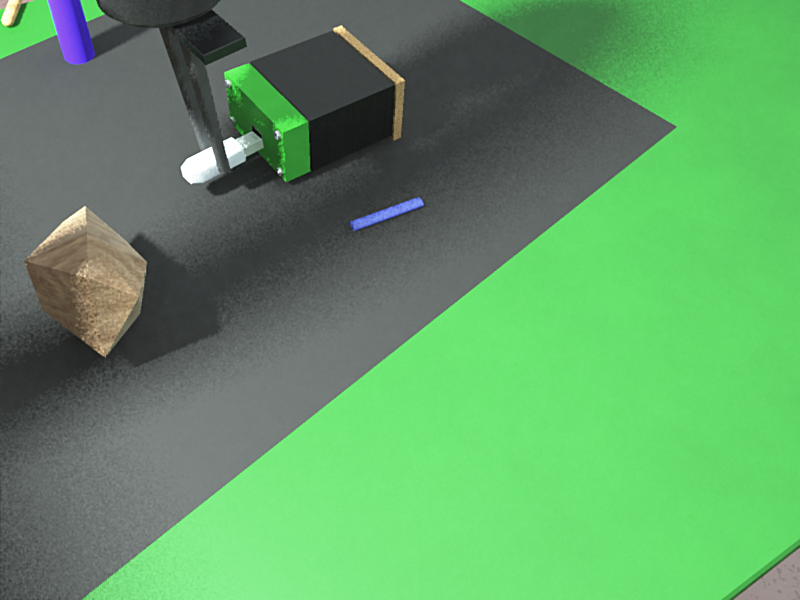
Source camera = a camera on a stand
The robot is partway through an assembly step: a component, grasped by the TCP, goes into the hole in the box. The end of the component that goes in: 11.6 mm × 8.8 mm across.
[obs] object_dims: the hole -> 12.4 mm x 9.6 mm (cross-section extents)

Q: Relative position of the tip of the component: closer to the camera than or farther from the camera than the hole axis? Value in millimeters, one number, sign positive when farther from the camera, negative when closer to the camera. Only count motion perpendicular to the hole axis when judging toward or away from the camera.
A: -3.7
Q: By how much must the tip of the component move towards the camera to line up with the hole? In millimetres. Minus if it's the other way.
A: -3.7
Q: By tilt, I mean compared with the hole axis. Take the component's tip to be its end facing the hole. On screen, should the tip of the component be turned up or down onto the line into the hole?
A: down
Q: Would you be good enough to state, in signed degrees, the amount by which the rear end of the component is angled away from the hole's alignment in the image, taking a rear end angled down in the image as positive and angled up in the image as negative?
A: +3°
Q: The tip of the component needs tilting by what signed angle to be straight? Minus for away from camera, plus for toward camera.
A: +3°
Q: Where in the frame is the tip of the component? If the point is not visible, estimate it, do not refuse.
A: [258, 139]
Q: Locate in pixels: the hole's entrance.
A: [256, 134]
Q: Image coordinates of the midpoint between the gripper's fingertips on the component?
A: [216, 163]
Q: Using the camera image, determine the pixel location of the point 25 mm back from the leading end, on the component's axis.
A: [226, 155]
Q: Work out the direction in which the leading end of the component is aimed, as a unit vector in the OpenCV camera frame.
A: [0.75, -0.50, 0.44]
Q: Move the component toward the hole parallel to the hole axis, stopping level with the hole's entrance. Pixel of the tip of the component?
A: [260, 138]
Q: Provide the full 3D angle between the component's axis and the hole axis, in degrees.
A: 5
